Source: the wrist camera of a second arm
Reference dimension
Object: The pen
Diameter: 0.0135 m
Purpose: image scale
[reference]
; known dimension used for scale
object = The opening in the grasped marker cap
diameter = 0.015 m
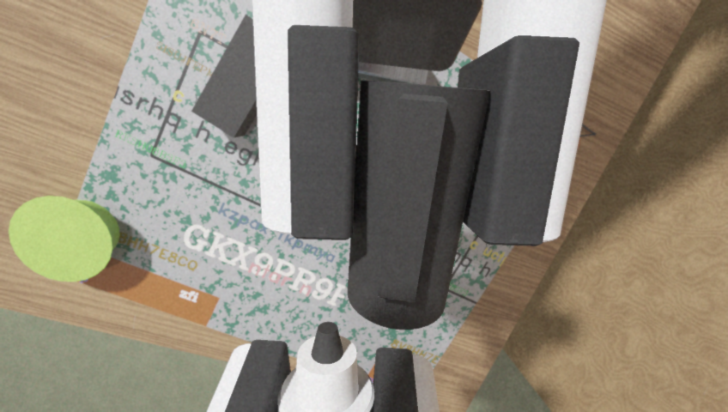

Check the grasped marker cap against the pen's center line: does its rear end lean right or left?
right

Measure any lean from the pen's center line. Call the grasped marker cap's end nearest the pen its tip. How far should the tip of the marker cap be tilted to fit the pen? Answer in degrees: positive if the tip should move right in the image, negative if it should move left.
+2°

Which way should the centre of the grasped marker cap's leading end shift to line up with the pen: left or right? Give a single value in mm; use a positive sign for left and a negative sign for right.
12.8

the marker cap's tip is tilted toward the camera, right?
no

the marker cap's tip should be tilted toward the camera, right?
yes

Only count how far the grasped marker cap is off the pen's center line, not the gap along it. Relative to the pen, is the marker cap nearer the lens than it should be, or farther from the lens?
Nearer

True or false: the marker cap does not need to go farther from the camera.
False
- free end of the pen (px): (327, 327)
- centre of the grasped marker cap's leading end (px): (395, 295)
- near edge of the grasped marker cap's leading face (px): (399, 331)
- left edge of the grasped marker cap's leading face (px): (347, 291)
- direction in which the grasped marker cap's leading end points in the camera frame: [-0.07, 0.92, 0.38]
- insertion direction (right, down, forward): [-0.04, 0.97, 0.24]
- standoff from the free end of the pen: 10.1 mm
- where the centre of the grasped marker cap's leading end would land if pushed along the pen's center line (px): (392, 342)
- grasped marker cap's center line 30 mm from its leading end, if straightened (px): (407, 126)
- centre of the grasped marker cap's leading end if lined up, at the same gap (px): (328, 282)
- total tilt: 8°
